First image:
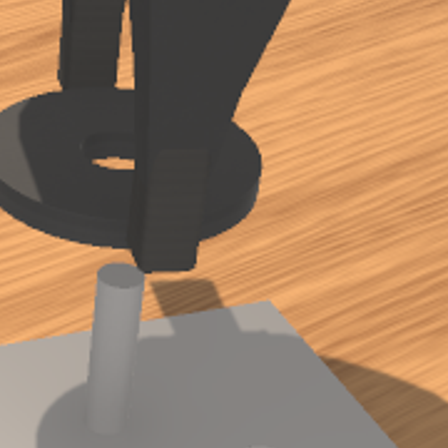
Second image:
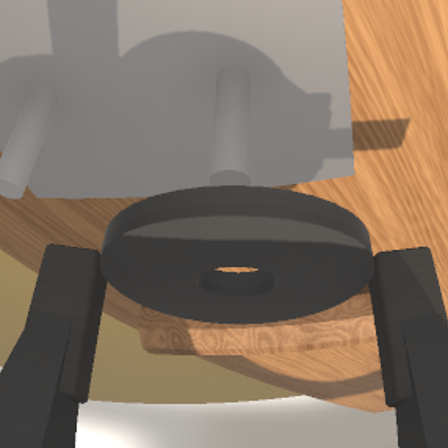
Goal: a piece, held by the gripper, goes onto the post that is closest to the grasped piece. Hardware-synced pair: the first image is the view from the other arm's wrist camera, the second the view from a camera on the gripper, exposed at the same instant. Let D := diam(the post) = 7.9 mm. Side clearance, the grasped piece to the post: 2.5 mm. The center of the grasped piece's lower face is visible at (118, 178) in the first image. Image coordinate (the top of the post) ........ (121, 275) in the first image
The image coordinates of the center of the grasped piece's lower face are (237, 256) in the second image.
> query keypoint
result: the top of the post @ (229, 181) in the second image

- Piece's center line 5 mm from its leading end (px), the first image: (121, 149)
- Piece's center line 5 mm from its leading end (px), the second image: (236, 283)
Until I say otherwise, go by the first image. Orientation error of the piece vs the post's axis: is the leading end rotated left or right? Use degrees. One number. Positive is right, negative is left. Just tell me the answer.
0.0
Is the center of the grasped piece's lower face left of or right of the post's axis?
Left
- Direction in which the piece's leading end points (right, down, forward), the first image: [-0.05, 0.79, 0.61]
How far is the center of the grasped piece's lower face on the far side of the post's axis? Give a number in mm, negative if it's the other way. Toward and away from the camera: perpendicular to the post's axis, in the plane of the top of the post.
1.1
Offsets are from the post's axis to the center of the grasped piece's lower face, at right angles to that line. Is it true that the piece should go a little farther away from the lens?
No
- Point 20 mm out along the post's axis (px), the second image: (227, 275)
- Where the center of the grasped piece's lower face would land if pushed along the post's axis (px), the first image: (109, 270)
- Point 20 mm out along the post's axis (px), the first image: (132, 166)
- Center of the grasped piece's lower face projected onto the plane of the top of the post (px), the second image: (238, 176)
